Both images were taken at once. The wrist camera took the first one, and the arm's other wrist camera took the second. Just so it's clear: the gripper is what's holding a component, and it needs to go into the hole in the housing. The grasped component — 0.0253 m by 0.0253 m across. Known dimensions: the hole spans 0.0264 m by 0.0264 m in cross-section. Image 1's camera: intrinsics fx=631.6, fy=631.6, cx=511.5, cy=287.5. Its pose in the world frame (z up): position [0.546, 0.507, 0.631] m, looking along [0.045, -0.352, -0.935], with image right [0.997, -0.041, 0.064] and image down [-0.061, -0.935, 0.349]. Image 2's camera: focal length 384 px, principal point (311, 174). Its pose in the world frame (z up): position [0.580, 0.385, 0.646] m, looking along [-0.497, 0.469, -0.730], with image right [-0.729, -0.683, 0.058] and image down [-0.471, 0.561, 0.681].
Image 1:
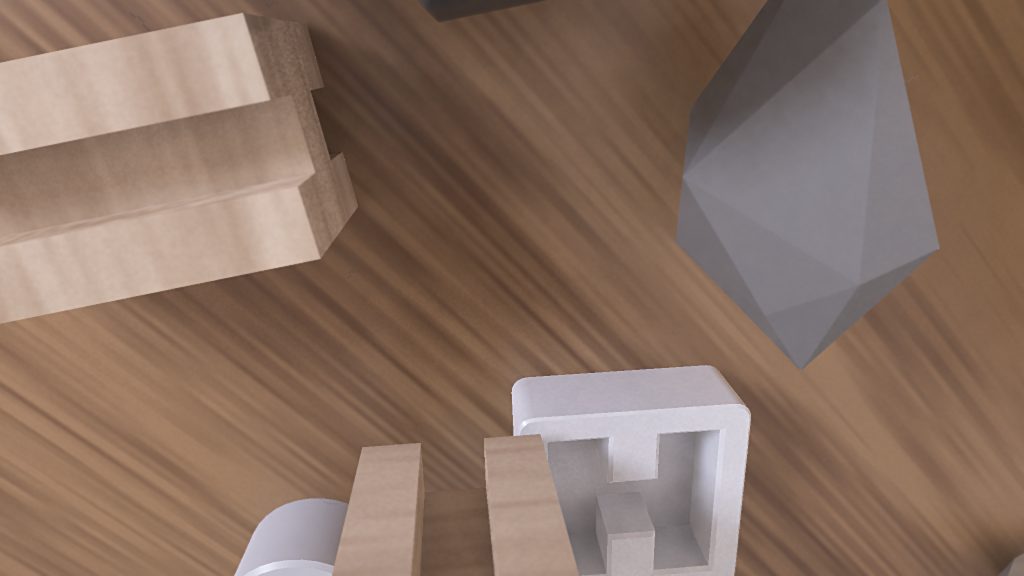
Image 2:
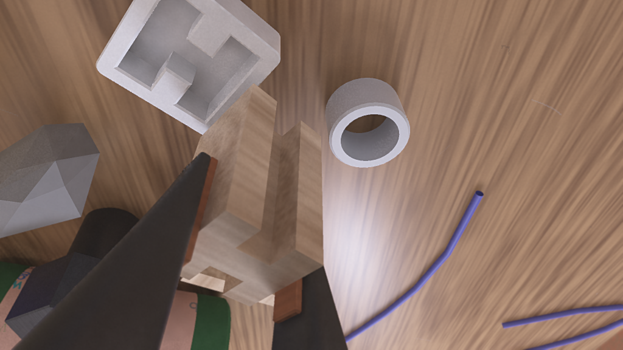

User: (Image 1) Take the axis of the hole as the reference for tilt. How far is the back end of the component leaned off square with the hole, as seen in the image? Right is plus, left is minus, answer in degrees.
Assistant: 2.5°
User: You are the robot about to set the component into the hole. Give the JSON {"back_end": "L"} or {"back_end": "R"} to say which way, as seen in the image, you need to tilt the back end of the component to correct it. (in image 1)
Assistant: {"back_end": "L"}
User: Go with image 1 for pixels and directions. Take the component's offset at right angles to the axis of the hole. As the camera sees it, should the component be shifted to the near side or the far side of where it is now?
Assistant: the far side
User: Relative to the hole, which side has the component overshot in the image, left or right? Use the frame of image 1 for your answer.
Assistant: Left
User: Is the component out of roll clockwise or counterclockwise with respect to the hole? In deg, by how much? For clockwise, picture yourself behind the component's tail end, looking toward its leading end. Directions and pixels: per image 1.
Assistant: Clockwise, 1.1 deg
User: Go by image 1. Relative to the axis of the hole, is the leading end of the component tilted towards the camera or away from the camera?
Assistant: Away
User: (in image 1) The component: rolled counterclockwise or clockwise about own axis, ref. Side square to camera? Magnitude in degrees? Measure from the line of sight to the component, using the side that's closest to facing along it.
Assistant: Counterclockwise, 1.8 deg
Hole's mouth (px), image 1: (633, 509)
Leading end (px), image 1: (457, 515)
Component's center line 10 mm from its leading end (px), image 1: (458, 563)
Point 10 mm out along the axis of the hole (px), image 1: (649, 557)
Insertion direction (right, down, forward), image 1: [-0.06, -0.35, 0.94]
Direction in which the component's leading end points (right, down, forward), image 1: [-0.10, -0.30, 0.95]
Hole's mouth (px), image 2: (188, 63)
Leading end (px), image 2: (260, 136)
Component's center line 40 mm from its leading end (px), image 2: (242, 248)
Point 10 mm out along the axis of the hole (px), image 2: (181, 83)
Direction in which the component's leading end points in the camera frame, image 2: [0.01, -0.69, 0.72]
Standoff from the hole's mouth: 4 mm
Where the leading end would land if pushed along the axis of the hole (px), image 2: (261, 129)
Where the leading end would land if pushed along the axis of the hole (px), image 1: (457, 499)
